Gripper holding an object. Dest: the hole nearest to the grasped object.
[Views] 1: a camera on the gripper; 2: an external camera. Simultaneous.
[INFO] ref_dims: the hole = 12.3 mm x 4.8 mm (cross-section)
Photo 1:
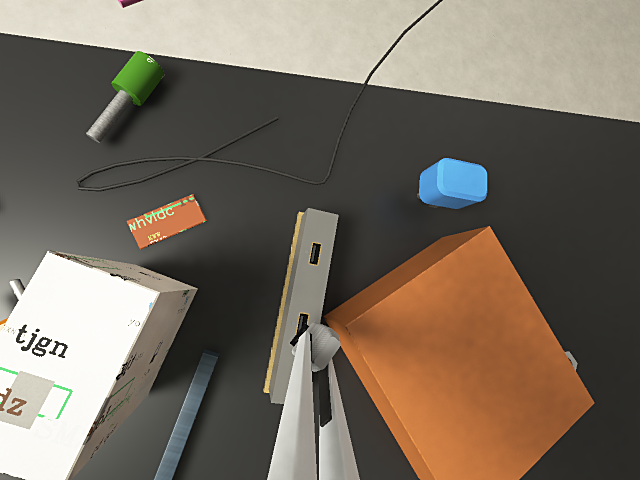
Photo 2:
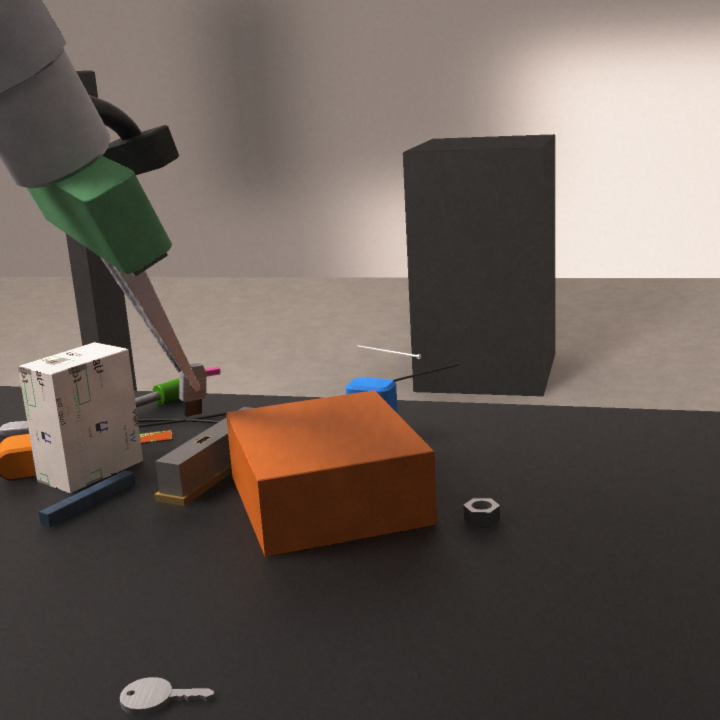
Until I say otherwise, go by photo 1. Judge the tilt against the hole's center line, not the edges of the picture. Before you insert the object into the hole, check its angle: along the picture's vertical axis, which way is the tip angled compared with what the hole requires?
Up

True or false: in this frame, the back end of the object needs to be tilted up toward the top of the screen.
True

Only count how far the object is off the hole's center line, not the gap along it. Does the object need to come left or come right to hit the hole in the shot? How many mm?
Right, 4.3 mm

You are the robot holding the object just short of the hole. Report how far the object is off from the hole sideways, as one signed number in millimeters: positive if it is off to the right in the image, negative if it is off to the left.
-4.3 mm

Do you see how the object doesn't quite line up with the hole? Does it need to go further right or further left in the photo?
It needs to go further right.

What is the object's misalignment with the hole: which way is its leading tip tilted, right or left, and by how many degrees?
Left, 8.1 degrees

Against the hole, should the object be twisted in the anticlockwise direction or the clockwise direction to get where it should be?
anticlockwise

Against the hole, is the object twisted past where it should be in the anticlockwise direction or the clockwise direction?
clockwise

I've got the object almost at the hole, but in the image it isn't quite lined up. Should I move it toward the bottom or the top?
top

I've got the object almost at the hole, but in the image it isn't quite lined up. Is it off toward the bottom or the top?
bottom

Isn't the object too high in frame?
No
